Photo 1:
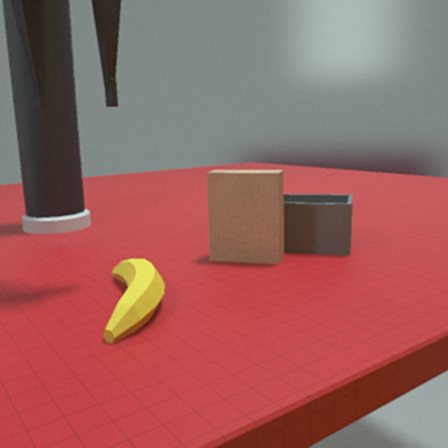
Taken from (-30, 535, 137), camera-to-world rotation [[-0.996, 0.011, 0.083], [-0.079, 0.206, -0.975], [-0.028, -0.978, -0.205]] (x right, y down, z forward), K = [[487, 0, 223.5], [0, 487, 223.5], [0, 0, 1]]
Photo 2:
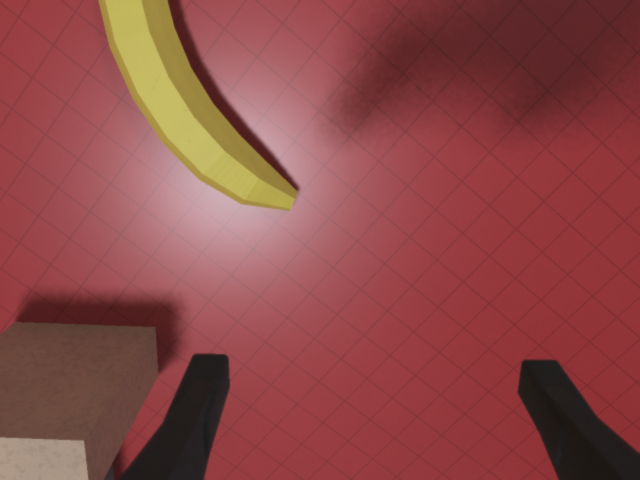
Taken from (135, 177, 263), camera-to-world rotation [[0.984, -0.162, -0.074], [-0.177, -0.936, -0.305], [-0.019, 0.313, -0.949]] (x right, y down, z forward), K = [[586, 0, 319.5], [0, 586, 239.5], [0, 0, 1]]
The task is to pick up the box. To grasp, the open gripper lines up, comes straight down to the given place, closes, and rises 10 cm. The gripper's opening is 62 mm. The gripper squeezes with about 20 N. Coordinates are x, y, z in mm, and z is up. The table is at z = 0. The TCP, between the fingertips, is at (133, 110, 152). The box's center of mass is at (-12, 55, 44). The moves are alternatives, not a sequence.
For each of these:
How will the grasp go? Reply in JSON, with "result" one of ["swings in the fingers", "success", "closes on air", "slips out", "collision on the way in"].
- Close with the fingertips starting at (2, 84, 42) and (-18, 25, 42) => {"result": "collision on the way in"}
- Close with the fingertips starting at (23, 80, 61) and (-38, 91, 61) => {"result": "closes on air"}
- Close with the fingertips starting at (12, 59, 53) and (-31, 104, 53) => {"result": "collision on the way in"}
